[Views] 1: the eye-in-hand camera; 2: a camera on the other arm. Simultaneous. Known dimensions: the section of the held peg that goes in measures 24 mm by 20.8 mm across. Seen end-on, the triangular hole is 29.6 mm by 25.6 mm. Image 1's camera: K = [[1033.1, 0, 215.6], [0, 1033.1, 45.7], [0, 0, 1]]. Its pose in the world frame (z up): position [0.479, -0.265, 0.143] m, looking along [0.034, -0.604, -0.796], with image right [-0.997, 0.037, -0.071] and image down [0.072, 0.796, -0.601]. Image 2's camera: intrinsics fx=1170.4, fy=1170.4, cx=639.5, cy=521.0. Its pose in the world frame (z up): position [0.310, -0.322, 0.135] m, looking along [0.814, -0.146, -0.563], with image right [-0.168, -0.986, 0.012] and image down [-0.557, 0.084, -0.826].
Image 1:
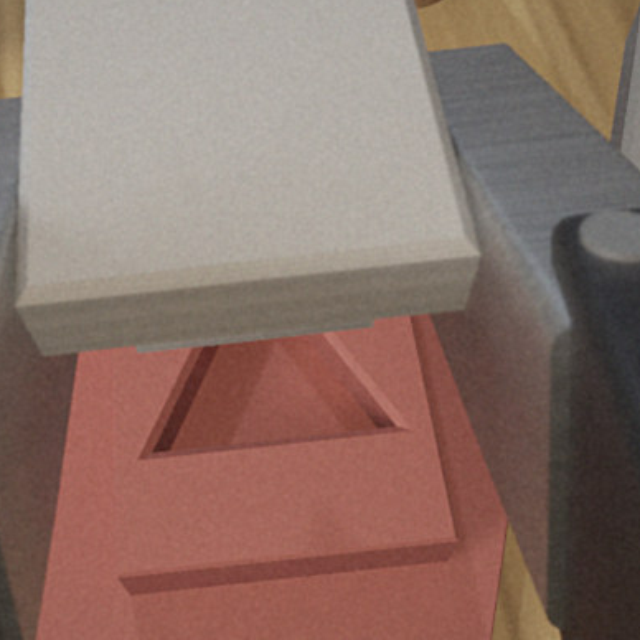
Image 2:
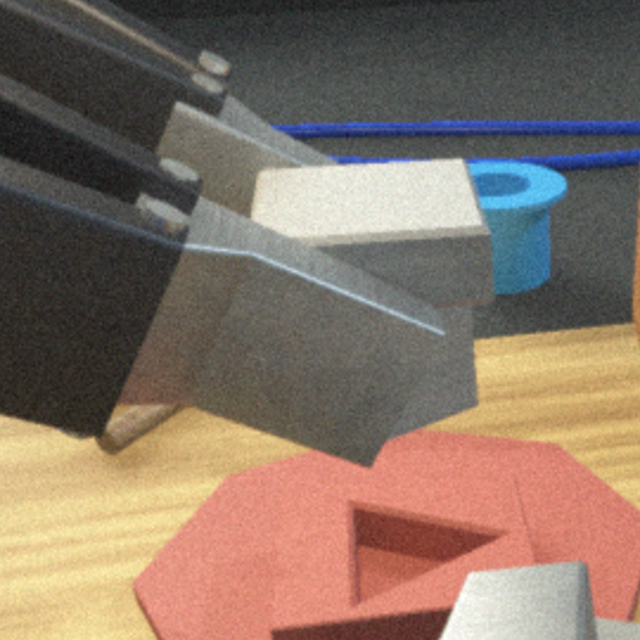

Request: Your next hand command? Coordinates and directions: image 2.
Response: It's lined up and straight, so guide it straight in.
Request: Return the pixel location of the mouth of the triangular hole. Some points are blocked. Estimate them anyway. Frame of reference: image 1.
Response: (265, 367)
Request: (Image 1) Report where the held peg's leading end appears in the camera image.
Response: (248, 277)
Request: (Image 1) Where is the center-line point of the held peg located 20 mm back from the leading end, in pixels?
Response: (237, 183)
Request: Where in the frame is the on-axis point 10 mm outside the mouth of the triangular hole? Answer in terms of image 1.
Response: (263, 336)
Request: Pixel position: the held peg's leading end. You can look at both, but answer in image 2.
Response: (393, 414)
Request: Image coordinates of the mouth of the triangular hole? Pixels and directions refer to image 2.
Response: (404, 544)
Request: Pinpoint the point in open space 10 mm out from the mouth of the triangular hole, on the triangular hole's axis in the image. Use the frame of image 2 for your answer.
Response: (398, 495)
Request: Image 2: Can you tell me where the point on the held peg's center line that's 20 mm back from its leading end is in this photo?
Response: (379, 298)
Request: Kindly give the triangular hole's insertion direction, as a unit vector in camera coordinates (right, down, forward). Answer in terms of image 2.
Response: [-0.01, 0.83, 0.56]
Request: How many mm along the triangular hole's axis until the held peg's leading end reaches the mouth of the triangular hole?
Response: 25.1 mm
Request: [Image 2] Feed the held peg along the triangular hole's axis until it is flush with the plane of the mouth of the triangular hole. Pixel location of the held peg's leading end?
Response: (408, 540)
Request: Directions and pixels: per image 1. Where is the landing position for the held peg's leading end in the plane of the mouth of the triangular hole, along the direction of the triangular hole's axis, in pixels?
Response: (257, 362)
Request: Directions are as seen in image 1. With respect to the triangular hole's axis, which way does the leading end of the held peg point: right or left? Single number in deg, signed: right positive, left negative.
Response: 0
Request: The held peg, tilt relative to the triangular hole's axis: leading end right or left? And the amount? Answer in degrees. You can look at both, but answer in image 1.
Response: 0°
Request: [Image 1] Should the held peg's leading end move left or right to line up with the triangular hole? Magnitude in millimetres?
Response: 0.9 mm right
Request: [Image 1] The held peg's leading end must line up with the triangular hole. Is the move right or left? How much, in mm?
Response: 0.9 mm right
